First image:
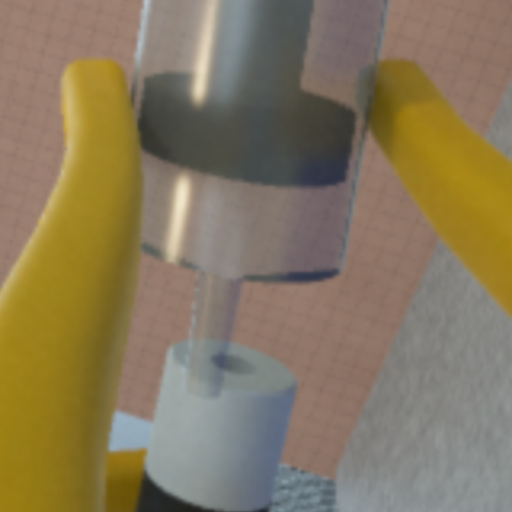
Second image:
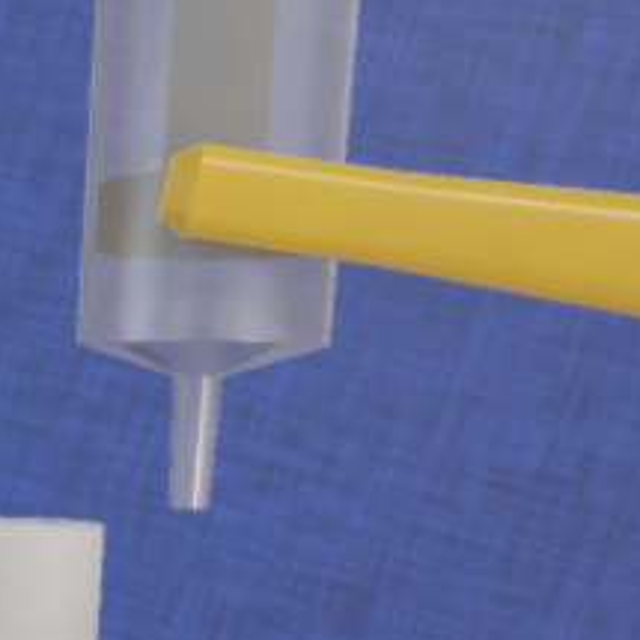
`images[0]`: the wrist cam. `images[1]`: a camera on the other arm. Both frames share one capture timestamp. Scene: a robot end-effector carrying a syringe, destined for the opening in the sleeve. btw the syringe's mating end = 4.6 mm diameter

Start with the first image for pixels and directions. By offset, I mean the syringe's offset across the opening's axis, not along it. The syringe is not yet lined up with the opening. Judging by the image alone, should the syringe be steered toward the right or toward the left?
Toward the right
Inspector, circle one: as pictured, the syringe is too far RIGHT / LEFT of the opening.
Left
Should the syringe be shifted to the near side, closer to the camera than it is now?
No
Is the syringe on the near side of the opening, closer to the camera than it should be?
Yes
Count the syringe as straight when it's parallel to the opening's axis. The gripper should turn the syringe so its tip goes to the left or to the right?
So the tip goes to the left.
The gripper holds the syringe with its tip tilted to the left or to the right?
The tip is tilted to the right.
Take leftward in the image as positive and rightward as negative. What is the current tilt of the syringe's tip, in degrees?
-3°
